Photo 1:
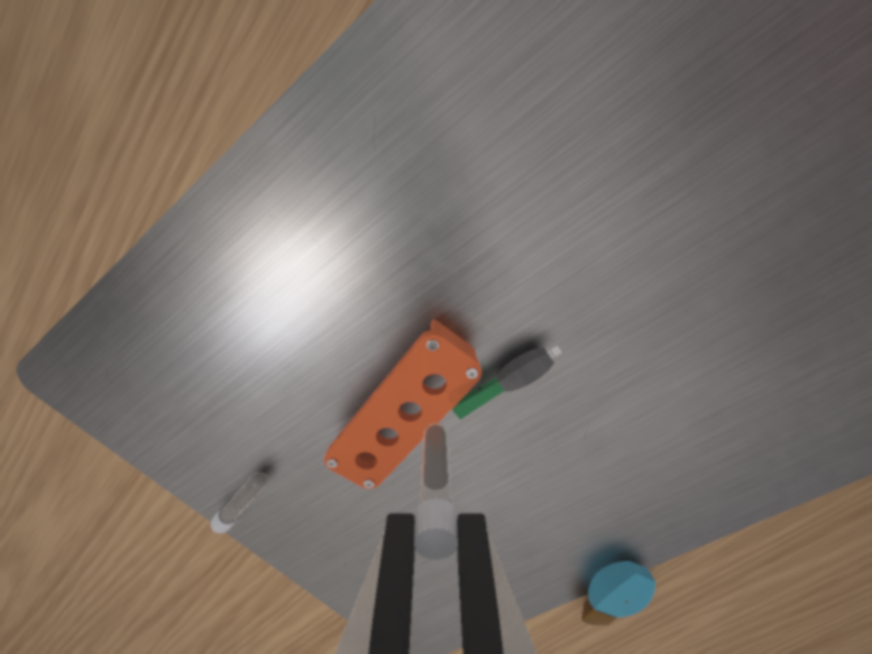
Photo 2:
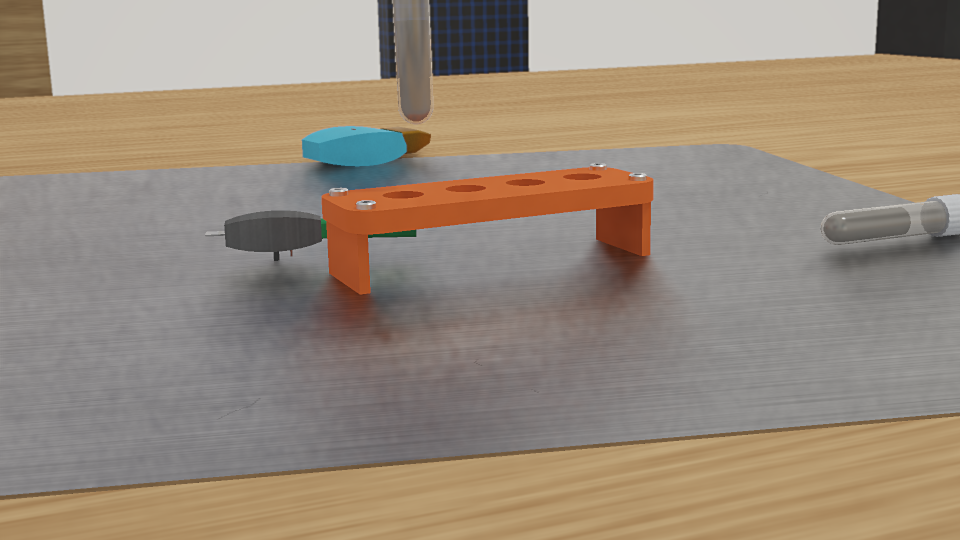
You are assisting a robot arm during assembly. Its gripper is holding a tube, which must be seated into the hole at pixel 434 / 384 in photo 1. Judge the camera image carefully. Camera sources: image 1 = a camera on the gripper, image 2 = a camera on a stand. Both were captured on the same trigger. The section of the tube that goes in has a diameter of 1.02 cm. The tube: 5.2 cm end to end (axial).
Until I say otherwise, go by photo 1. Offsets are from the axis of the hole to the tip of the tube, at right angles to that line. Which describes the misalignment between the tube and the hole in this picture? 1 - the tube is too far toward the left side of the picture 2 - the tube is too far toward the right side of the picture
2
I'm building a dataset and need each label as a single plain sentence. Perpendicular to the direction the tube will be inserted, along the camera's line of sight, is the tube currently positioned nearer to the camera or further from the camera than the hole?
It is positioned further from the camera.
